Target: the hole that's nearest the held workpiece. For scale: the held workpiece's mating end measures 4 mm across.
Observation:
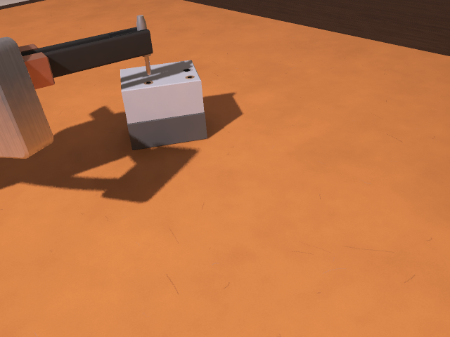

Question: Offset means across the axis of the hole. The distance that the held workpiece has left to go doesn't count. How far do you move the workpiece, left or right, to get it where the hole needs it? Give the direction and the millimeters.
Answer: 1.9 mm left
